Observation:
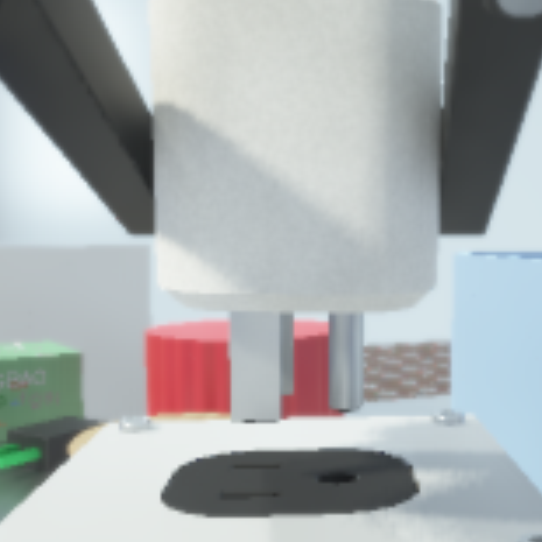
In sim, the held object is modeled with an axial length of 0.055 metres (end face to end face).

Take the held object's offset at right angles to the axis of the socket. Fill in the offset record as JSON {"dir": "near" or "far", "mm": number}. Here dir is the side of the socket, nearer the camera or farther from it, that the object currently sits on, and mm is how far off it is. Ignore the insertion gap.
{"dir": "far", "mm": 3}
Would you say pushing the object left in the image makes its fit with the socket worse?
No
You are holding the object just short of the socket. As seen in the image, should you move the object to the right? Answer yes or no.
No
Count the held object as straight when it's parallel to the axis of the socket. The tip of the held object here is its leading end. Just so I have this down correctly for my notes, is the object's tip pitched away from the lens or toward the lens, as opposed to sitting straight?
Away
